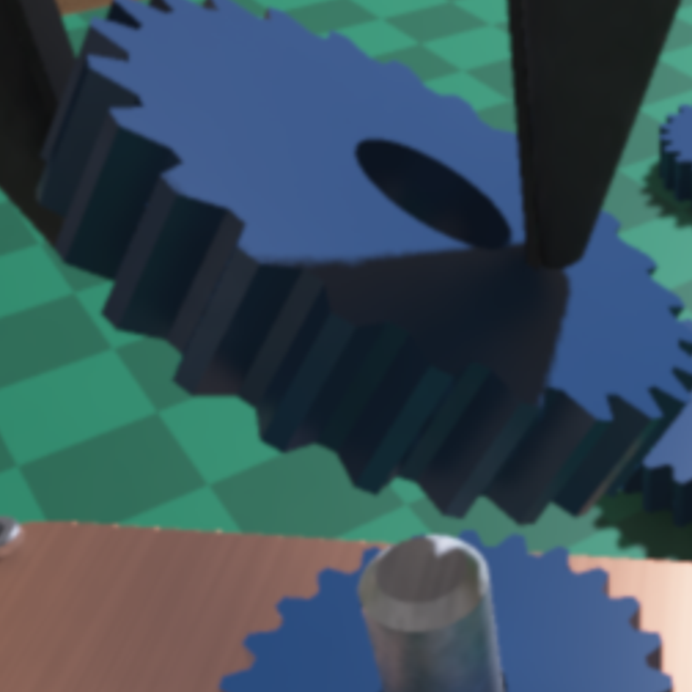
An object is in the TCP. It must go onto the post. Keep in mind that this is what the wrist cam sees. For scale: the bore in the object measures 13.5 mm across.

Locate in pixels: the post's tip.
(421, 568)
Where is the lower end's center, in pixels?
(376, 297)
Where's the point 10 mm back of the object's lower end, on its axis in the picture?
(434, 196)
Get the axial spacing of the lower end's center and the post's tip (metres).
0.0297 m
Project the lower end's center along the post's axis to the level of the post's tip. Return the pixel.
(423, 550)
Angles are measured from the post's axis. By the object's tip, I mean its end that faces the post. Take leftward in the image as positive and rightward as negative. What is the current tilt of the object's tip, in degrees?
35°
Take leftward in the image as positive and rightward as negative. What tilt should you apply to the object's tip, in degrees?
-35°
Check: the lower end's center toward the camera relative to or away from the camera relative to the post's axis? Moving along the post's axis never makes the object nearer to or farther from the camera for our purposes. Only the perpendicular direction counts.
Away
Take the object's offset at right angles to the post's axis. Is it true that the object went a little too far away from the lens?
Yes
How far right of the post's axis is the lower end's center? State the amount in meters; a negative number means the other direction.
+0.0006
